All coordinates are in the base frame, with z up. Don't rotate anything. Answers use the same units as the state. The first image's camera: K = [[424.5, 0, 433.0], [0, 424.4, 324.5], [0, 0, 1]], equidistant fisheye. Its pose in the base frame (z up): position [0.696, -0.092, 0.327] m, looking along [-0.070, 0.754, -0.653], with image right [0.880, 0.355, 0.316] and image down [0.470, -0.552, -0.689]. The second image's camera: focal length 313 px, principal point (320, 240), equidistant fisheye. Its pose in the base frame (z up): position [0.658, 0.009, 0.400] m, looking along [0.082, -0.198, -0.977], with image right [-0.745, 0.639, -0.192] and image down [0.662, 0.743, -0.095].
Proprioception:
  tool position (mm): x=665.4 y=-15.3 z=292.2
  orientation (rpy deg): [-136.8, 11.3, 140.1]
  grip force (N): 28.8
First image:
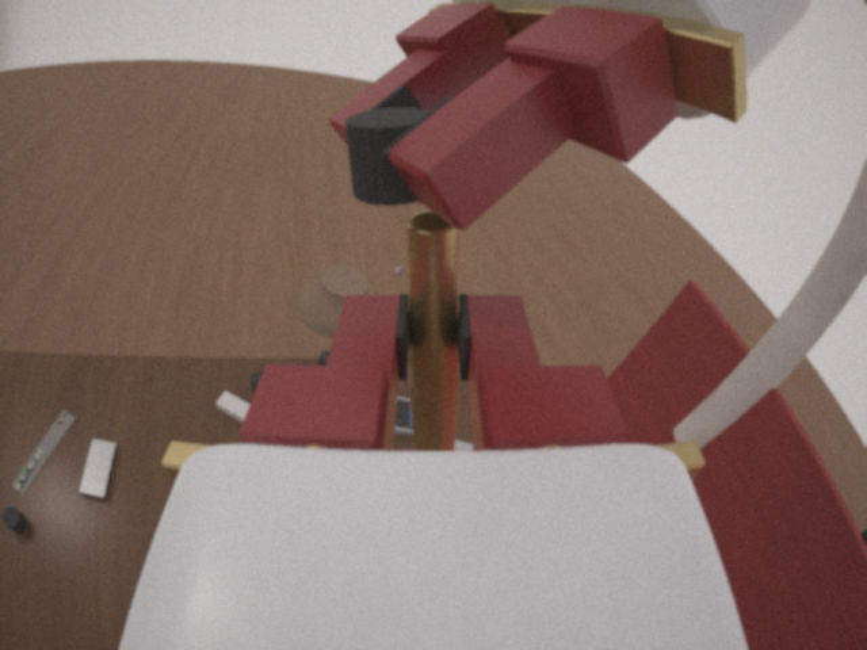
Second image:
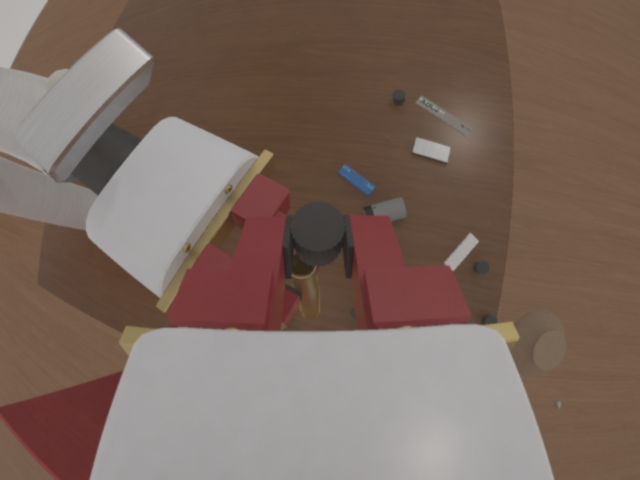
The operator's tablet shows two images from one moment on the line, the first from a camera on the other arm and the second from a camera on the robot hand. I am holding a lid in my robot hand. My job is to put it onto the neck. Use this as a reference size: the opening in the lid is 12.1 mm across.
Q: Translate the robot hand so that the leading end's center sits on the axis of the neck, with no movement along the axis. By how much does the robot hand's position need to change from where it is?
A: x=8.2 y=0.3 z=2.8
